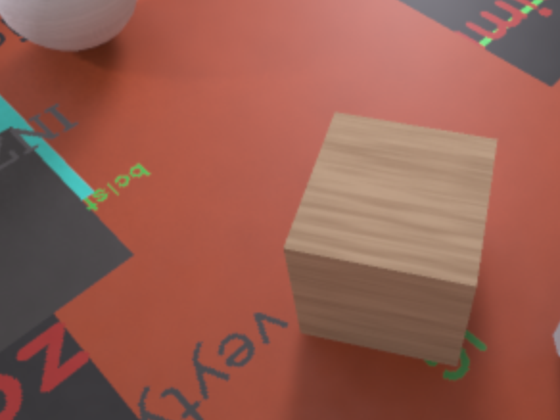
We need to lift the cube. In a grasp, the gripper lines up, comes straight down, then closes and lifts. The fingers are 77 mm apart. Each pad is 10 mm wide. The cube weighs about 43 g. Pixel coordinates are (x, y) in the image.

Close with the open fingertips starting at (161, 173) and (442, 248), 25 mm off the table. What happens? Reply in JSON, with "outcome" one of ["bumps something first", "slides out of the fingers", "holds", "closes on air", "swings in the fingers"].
{"outcome": "bumps something first"}
